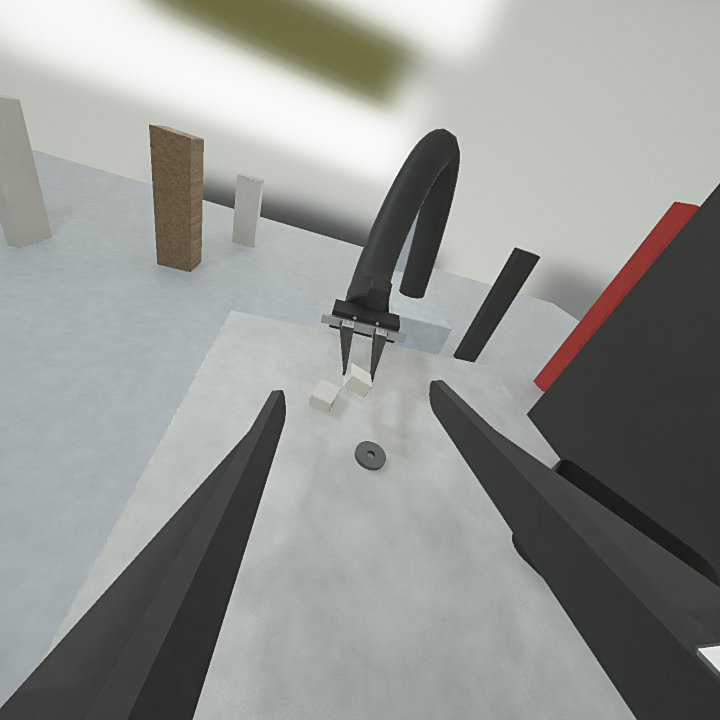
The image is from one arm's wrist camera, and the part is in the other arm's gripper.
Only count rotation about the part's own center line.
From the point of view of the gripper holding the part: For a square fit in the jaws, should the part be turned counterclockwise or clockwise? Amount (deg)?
clockwise, 19 deg

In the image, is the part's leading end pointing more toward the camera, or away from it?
toward
